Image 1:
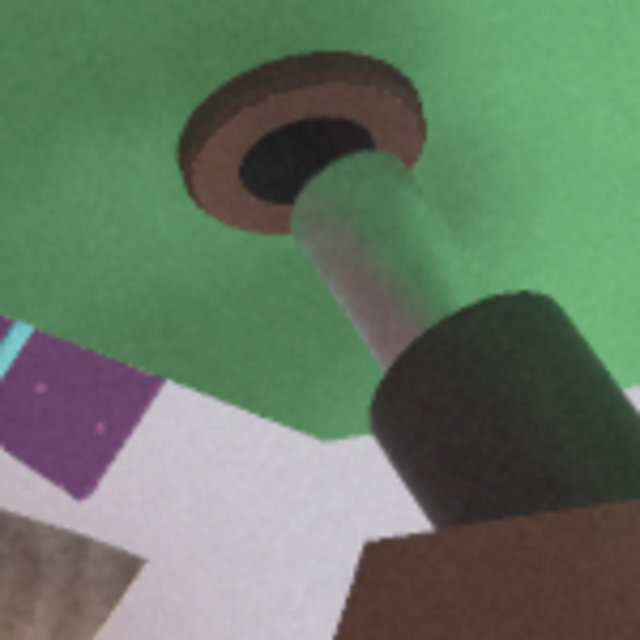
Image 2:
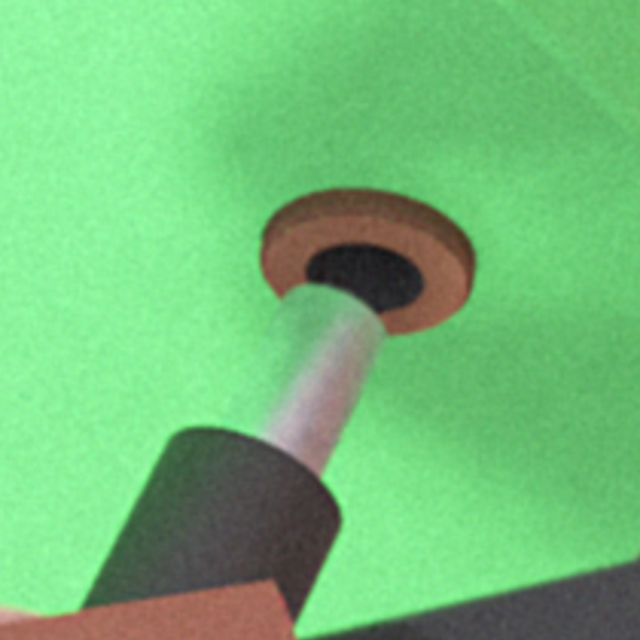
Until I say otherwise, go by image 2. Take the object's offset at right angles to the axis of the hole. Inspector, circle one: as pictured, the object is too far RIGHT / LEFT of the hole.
Left
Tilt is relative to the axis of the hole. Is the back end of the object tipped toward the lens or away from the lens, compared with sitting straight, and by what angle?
Away from the lens, 2°
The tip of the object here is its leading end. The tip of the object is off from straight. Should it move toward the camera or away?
away
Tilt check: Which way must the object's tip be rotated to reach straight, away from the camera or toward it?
The tip must be rotated 2° away from the camera.
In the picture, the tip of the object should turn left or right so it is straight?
left
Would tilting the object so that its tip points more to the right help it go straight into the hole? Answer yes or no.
no
